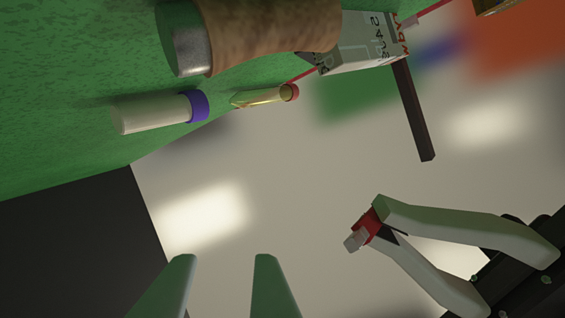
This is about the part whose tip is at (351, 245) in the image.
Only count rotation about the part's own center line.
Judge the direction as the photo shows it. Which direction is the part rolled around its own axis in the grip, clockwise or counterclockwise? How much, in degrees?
Clockwise, 19.1 deg

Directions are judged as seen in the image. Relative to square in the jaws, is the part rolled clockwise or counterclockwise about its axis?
Clockwise
